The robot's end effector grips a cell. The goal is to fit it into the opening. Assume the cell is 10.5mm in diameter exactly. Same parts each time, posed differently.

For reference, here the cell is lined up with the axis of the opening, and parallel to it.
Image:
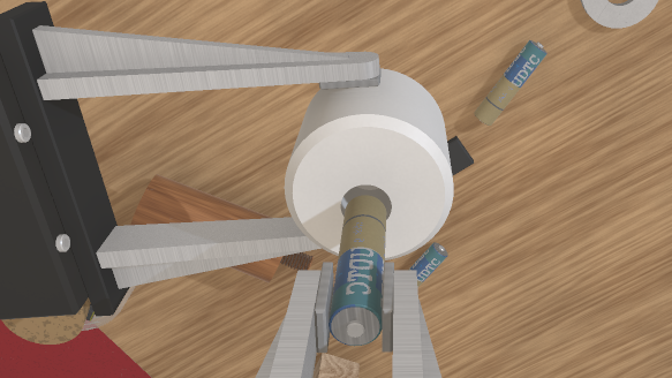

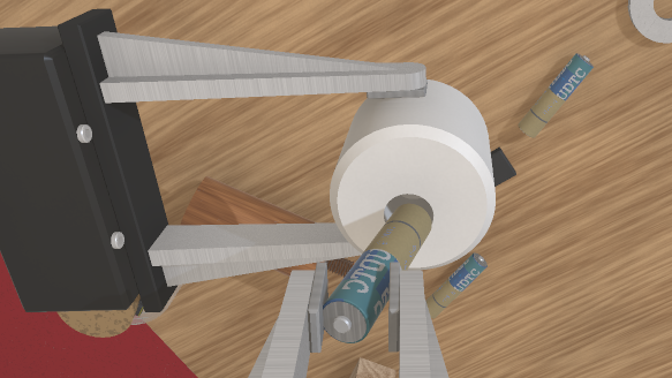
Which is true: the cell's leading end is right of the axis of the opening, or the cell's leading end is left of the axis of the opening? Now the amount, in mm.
1 mm right

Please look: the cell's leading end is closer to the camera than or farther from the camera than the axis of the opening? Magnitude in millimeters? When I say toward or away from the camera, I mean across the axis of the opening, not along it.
1 mm closer
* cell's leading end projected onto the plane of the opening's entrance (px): [413, 212]

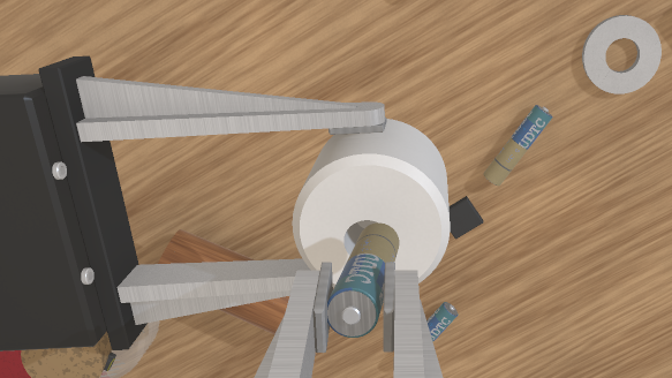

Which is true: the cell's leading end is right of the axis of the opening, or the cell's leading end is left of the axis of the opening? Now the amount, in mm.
3 mm right

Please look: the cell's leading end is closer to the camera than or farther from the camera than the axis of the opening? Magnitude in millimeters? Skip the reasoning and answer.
6 mm closer
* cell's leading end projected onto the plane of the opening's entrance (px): [382, 224]

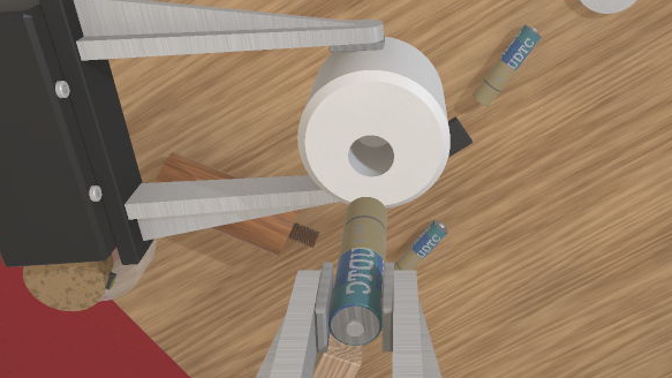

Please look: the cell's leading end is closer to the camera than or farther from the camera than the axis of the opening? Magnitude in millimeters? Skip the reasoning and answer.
4 mm farther
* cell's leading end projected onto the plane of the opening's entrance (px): [371, 170]
